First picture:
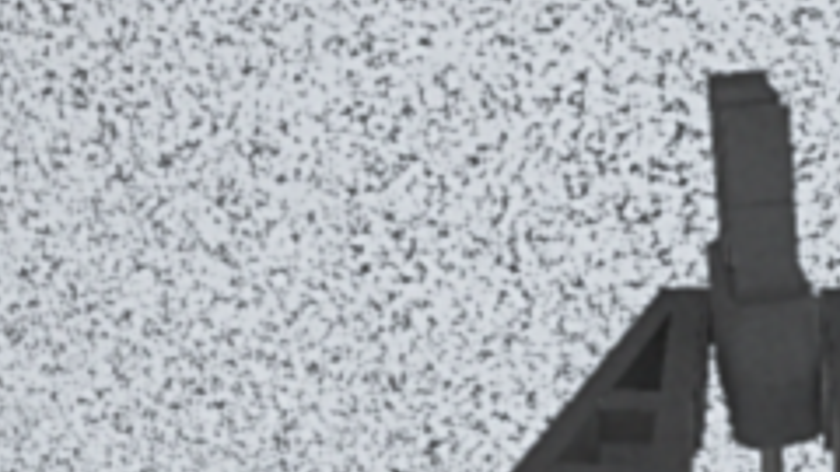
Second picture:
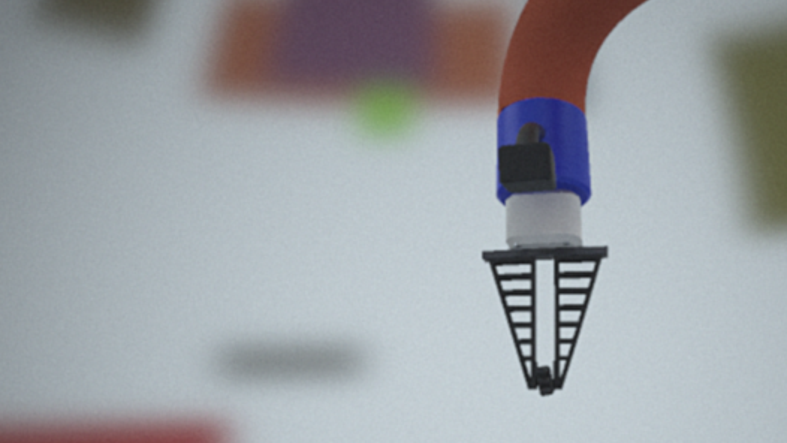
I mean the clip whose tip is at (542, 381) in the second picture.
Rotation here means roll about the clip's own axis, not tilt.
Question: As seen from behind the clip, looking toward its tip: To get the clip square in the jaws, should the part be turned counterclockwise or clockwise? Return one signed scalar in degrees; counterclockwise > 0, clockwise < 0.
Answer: 9.3
